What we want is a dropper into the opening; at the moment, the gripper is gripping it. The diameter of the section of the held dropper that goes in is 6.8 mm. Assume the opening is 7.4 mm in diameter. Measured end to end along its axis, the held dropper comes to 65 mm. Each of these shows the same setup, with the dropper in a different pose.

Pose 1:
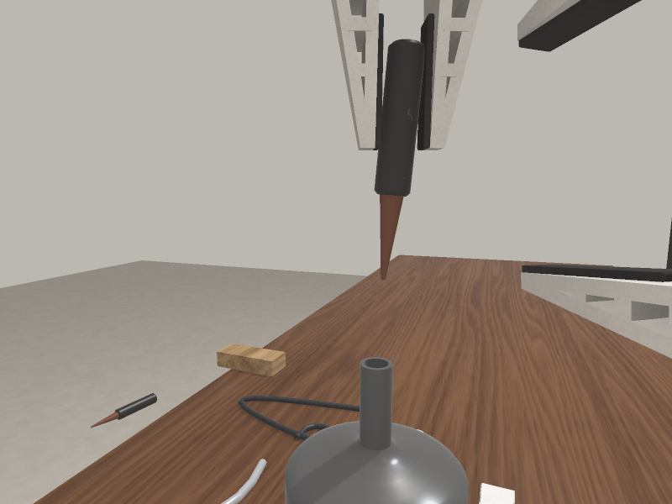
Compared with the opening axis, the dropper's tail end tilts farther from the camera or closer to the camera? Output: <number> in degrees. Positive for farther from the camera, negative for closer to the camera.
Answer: 1
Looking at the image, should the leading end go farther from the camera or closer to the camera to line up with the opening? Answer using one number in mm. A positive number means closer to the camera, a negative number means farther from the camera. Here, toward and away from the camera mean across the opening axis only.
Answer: -1
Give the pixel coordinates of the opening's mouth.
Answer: (376, 363)
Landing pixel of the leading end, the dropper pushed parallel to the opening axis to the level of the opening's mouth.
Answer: (381, 365)

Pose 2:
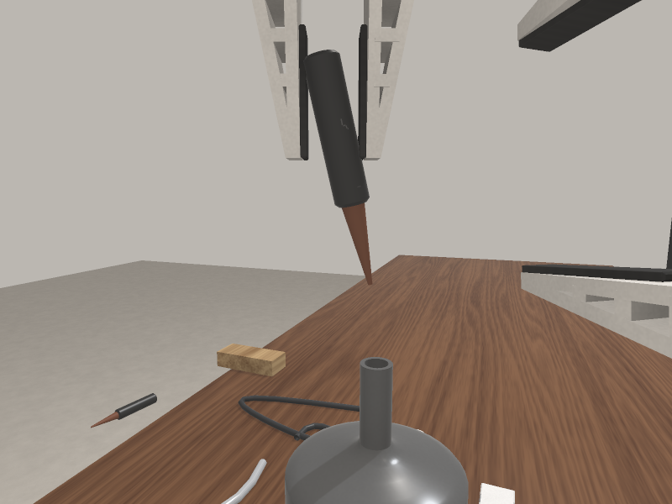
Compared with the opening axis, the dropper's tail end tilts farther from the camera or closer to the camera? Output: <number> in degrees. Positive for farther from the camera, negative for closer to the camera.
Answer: -6
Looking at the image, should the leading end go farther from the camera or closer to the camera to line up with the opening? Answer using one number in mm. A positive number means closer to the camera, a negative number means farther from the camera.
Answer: 1
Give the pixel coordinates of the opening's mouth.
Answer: (376, 363)
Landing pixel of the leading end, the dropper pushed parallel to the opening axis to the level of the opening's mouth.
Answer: (369, 362)

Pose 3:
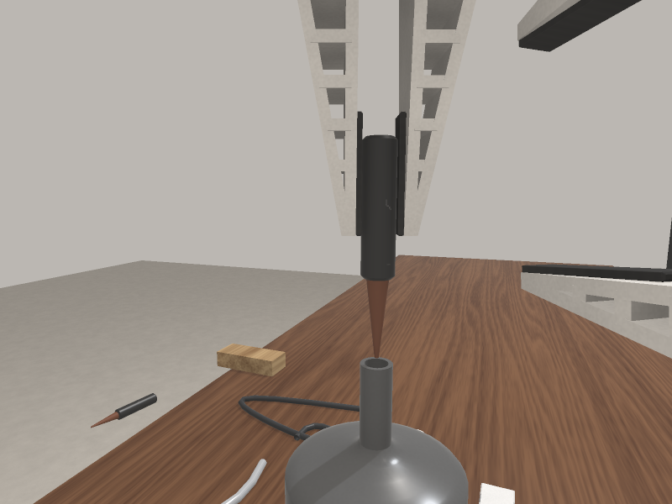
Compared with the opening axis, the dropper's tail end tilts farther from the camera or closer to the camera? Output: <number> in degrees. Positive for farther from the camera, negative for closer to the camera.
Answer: 0
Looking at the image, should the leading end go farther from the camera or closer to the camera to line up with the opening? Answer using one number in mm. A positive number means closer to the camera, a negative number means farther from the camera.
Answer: 0
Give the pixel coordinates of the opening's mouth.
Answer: (376, 363)
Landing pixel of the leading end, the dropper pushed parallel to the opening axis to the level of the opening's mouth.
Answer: (376, 363)

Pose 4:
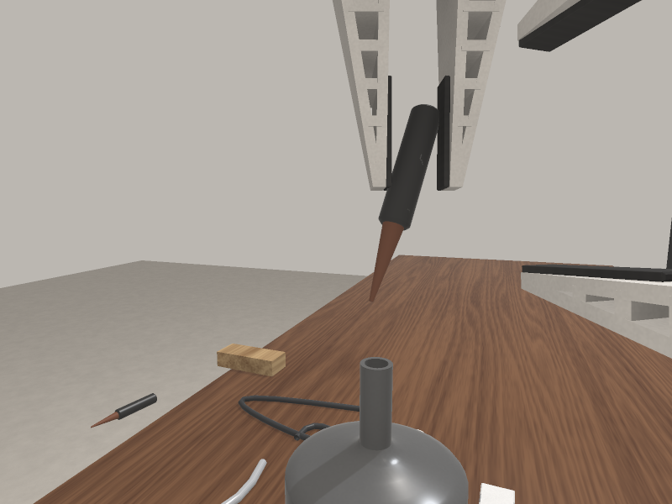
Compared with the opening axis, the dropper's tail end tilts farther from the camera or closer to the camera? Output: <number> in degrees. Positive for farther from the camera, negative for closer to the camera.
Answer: 22
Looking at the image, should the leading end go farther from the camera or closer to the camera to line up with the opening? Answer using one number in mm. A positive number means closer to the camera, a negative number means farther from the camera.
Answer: 0
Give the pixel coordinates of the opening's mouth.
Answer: (376, 363)
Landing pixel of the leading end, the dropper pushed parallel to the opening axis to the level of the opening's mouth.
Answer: (370, 363)

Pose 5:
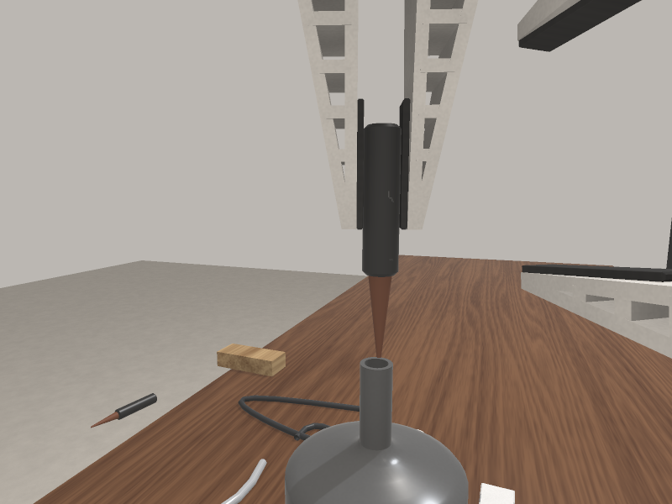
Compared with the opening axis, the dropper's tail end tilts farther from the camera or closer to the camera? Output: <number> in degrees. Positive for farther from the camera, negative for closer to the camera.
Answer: 0
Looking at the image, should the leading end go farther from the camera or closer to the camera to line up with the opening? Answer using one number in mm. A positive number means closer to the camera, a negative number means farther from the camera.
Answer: -6
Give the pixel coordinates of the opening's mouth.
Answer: (376, 363)
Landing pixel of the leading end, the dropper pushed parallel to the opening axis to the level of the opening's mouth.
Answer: (378, 370)

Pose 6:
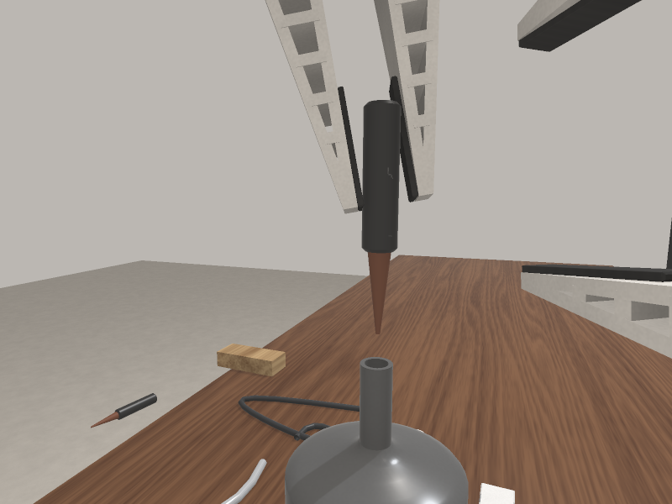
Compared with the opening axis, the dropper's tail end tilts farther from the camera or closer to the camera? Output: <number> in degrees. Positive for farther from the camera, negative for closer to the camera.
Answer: 0
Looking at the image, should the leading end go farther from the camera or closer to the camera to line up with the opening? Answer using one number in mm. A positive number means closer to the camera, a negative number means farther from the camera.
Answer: -3
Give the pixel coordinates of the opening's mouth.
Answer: (376, 363)
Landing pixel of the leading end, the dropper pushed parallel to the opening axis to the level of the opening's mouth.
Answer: (377, 367)

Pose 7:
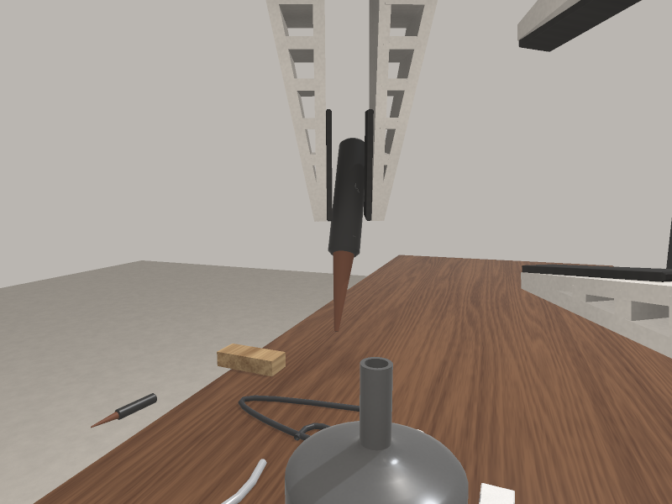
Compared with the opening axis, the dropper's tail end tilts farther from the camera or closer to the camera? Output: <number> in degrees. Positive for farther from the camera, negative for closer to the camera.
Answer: 27
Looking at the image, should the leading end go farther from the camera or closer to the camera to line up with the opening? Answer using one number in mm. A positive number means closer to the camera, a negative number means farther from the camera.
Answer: -1
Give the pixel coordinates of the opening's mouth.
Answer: (376, 363)
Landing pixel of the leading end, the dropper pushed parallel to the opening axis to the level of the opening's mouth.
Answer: (336, 363)
